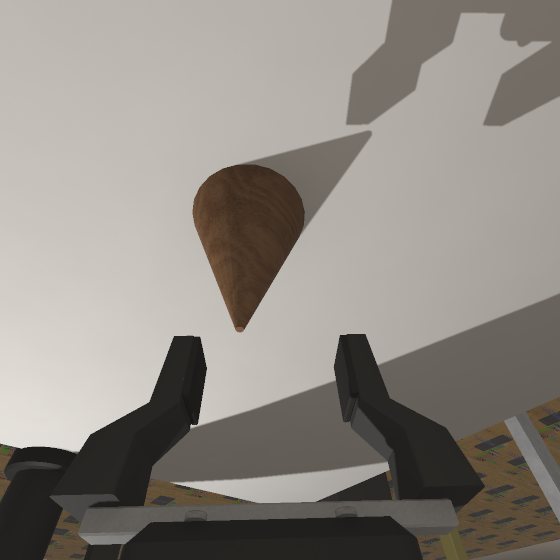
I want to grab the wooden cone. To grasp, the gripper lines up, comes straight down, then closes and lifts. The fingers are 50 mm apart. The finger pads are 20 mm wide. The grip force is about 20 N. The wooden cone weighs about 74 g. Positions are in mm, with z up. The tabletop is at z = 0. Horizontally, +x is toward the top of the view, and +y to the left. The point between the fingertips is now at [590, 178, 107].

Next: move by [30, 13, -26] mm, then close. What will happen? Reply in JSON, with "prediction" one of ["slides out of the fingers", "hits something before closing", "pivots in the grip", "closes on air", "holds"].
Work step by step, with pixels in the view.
Open fingertips: [169, 247] and [301, 247]
Their height above the table: 81 mm
Way in: clear.
Between the pads: nothing. They close 19 mm to the side of it.
Answer: {"prediction": "closes on air"}

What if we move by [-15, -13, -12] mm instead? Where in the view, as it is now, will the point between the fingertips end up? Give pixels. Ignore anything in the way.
[301, 351]

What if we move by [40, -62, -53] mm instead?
[413, 189]

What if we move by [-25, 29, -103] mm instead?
[225, 249]

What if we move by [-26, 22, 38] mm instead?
[207, 489]
